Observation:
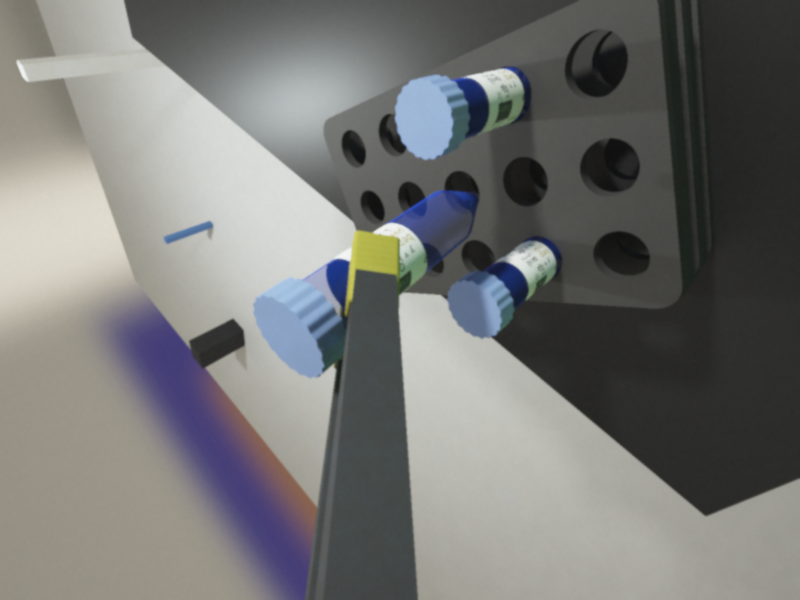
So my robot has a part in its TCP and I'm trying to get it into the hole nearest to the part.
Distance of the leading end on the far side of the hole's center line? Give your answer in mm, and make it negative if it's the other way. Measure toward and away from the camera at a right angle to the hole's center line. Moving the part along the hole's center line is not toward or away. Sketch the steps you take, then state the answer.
Leading end at (473, 198), hole at (524, 182)
Gap along the axis ≈ 38.4 mm
Pushed straight in, it lands at (517, 176)
Its miss has a component of 4.0 px further from the camera
Scale that way ≈ 1.77 px/mm
Offset = 4.0 / 1.77 = 2.3 mm
Final answer: +2.3
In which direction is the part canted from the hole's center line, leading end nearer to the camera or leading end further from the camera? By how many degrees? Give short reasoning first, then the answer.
If it were straight, the part would be seen about 40° from end-on
It's seen about 37° from end-on
Its back end leans 40 - 37 = 3° nearer to the camera, so its leading end points further from the camera
Final answer: Further, 3°
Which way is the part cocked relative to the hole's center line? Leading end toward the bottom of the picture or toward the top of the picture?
Up
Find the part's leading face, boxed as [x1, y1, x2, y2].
[467, 192, 478, 205]
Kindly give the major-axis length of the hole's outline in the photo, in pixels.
50 px
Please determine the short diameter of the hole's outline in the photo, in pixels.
44 px
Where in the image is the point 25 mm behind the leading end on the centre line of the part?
(443, 221)
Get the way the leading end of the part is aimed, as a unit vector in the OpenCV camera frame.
[0.59, -0.51, 0.62]
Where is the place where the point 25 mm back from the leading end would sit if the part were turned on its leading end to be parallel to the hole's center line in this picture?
(437, 216)
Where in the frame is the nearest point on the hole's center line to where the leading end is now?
(480, 205)
